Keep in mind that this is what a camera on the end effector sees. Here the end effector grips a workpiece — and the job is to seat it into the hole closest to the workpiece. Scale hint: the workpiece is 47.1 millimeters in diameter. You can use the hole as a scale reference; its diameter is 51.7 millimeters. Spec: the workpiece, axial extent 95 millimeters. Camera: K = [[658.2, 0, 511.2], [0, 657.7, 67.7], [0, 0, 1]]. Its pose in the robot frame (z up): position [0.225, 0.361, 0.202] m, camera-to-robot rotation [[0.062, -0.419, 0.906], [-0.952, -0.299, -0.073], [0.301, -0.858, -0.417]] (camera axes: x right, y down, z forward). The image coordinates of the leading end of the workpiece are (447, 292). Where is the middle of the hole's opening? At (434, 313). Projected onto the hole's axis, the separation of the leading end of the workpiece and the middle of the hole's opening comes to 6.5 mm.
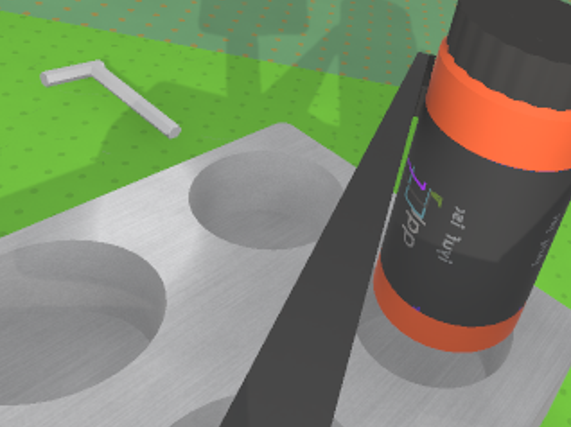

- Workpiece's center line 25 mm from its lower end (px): (468, 232)
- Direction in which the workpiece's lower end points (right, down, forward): [-0.30, 0.86, 0.42]
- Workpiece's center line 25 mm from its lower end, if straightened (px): (469, 232)
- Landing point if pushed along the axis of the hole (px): (441, 307)
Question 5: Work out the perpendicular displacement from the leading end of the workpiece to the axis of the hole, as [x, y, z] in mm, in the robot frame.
[-3.3, 1.7, 0.0]
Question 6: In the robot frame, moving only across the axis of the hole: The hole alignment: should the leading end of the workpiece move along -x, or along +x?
-x
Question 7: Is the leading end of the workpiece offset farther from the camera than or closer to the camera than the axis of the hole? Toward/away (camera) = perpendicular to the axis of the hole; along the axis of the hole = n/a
Farther
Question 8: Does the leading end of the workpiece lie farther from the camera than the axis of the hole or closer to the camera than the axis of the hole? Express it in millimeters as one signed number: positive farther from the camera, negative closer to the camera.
3
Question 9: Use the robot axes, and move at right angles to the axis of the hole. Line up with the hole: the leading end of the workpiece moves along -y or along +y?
+y
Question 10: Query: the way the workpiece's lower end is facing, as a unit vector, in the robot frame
[0.00, 0.00, -1.00]
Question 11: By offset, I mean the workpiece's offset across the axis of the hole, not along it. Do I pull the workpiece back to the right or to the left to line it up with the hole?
left
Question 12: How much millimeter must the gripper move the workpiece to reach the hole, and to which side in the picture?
1 mm to the left
